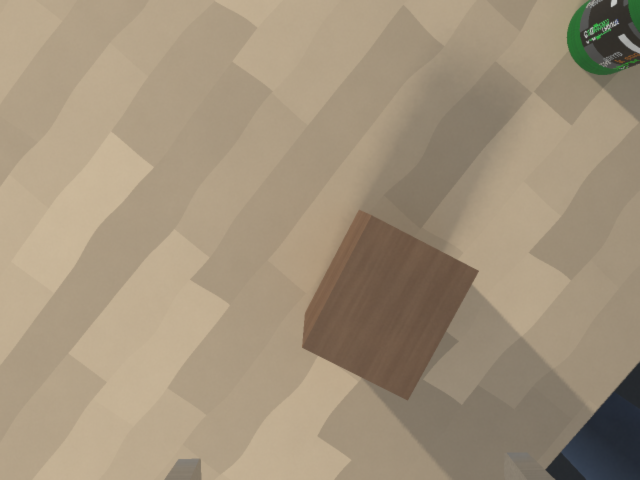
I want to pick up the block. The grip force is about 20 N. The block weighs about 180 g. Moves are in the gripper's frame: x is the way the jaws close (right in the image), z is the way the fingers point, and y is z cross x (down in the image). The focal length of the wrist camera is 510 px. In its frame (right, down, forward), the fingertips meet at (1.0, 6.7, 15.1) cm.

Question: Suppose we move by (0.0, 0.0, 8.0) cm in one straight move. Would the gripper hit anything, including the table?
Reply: No

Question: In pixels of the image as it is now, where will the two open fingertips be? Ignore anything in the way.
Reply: (240, 373) and (439, 369)

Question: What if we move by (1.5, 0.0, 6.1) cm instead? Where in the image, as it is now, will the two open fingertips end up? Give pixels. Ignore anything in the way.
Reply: (269, 389) and (485, 385)
